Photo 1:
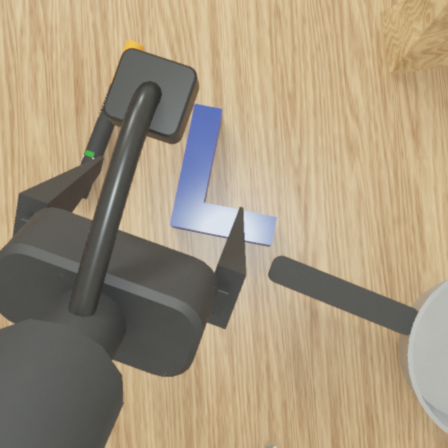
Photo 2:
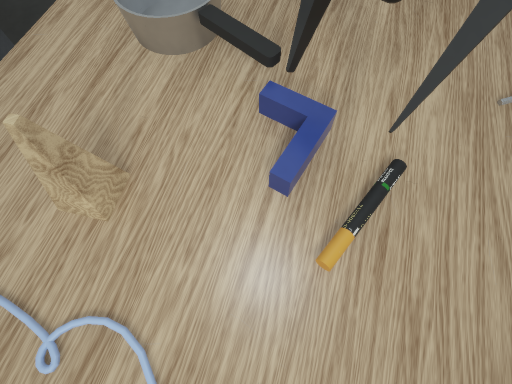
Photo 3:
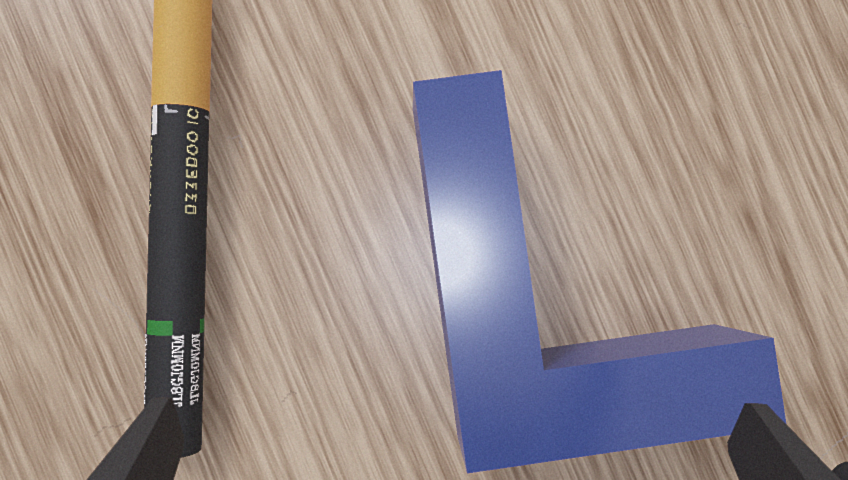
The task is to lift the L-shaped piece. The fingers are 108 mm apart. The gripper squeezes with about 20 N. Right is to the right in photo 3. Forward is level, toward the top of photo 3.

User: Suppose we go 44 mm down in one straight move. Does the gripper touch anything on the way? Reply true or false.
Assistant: true
